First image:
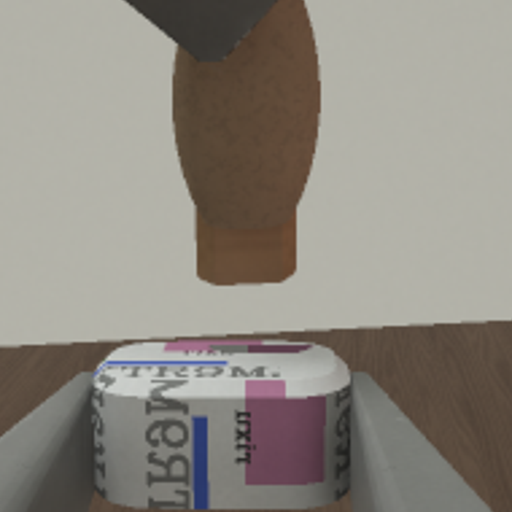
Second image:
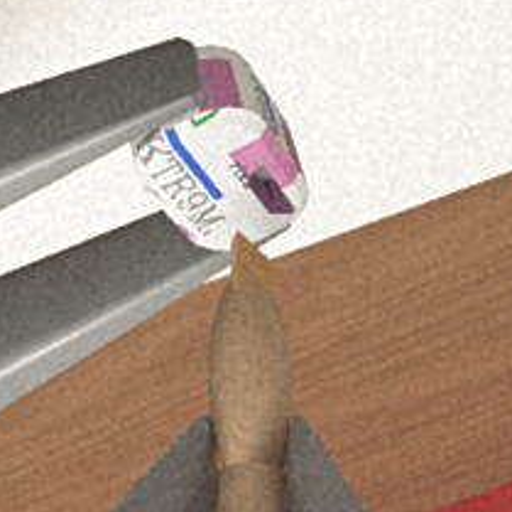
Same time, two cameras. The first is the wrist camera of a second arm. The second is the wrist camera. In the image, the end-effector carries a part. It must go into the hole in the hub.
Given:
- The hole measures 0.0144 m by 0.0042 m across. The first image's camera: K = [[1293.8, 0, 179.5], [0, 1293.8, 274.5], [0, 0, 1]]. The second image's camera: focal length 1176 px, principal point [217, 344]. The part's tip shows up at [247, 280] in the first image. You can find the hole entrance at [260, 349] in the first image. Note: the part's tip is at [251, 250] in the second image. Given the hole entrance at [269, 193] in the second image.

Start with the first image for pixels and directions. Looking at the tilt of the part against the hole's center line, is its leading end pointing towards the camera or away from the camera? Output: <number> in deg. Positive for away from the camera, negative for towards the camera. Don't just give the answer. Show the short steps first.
If it were straight, the part would be seen about 78° from end-on
It's seen about 65° from end-on
Its tail end leans 78 - 65 = 13° towards the camera, so its leading end points away from the camera
Answer: 13
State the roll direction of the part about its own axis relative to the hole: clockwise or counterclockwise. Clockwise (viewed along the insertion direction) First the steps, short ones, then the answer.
Across its leading end, its midline runs from [201, 282] to [293, 277]
Matched to the hole, that would run from [201, 279] to [293, 280]
So it's rolled about 7° counterclockwise
Answer: counterclockwise
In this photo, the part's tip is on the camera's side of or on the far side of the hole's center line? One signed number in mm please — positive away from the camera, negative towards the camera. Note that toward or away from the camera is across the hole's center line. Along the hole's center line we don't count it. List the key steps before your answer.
The first image: leading end at [247, 280], hole at [260, 349]
The second image: leading end at [251, 250], hole at [269, 193]
Let g be the gap along the axis, d the offset away from the first image's camera, and s the offset to the right in the first image
s ≈ -1.6 mm
In the first image it looks 8.8 mm out along the axis: 0.97 g + 0.25 d = 8.8
In the second image it looks -5.2 mm across the axis (right is positive): 0.97 d + 0.26 s = -5.2
Solving: g = 10.3 mm, d = -4.9 mm
Answer: -4.9
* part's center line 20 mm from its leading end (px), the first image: [246, 130]
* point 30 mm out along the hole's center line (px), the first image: [258, 122]
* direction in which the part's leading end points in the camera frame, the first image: [0.03, 0.91, 0.41]
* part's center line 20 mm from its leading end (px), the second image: [251, 361]
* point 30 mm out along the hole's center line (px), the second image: [311, 341]
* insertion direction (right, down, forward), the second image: [-0.19, -0.81, 0.56]
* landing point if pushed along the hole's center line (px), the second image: [238, 201]
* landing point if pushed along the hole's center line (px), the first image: [248, 358]
